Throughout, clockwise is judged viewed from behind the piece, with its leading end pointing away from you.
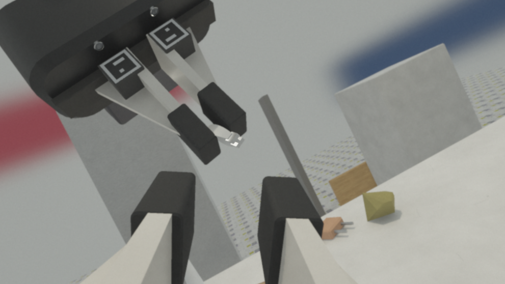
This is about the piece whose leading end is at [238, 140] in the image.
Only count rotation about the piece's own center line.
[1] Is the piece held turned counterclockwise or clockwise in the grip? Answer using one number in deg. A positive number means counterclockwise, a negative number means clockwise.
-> -16
